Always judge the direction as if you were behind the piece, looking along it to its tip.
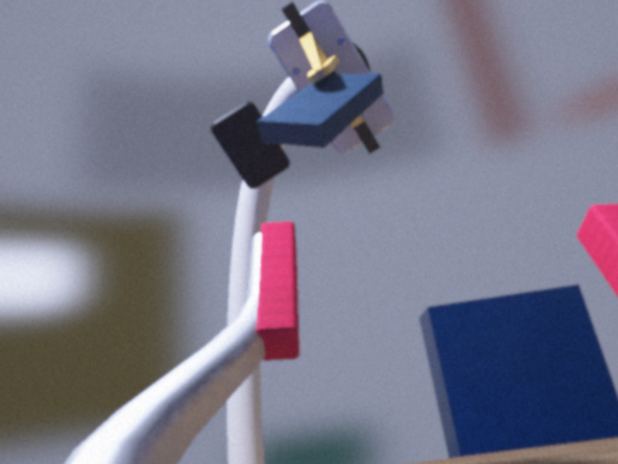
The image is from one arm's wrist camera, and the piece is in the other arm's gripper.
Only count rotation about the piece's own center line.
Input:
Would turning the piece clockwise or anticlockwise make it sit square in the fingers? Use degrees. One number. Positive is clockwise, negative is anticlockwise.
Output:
26
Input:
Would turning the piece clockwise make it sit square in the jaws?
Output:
yes
